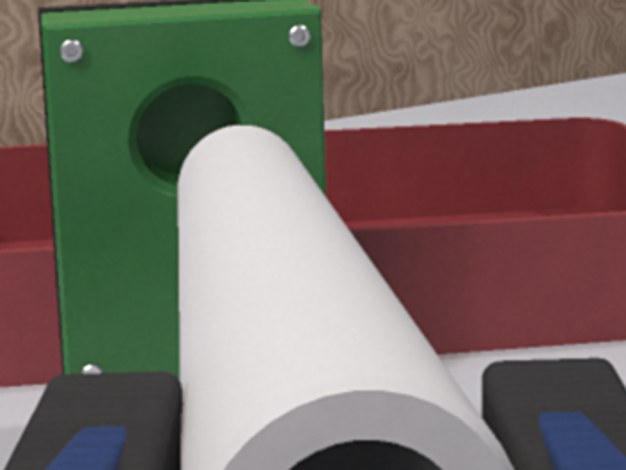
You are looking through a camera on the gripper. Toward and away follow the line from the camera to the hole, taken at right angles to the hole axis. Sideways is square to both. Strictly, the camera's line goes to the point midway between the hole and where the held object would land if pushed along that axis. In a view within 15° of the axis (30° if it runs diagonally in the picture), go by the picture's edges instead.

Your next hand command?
Tilt the held component's back end 3 deg right and 9 deg away from the camera, pivoting on its leading end. Shift the held component 3 mm left. Then push it straight in.
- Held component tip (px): (241, 187)
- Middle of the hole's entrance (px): (191, 137)
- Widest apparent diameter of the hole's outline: 108 px
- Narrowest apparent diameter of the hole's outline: 101 px
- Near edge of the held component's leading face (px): (209, 134)
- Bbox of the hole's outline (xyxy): [137, 85, 243, 189]
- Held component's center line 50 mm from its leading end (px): (265, 260)
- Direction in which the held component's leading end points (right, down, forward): [-0.15, -0.04, 0.99]
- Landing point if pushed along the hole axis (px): (203, 128)
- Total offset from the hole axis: 3 mm
